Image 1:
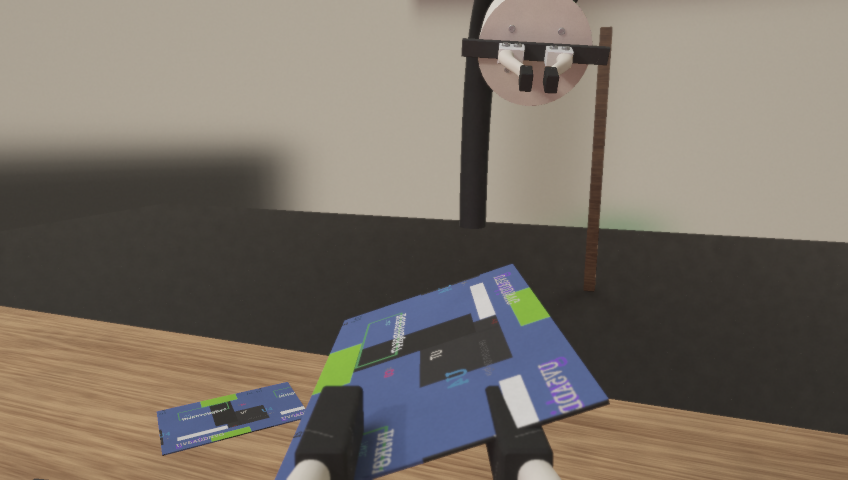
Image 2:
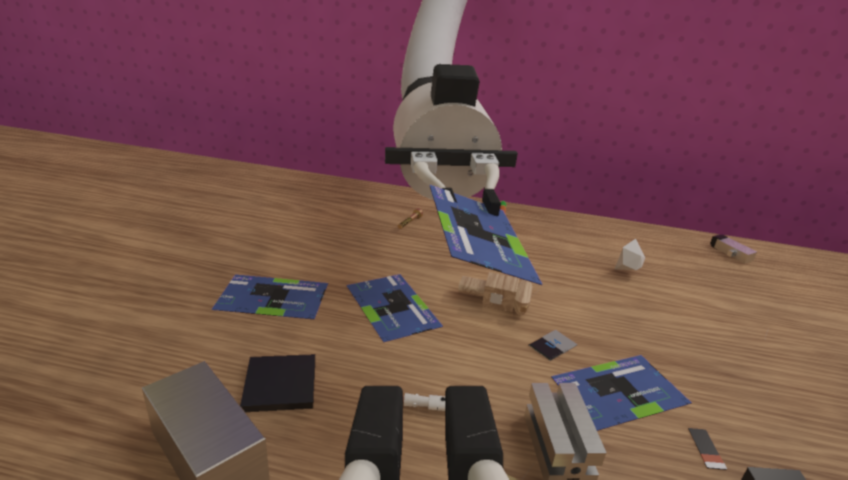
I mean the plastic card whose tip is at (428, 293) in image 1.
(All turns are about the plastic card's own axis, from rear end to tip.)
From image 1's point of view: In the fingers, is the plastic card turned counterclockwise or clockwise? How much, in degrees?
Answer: counterclockwise, 19°
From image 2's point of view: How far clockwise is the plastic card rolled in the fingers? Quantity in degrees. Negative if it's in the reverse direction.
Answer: 19
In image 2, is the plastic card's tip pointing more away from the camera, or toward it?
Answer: toward
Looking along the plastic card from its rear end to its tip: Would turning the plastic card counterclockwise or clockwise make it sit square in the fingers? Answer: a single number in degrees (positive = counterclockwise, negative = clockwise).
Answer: -19
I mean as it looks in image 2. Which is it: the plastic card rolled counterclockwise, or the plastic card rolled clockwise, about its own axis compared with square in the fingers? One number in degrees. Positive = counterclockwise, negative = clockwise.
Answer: -19
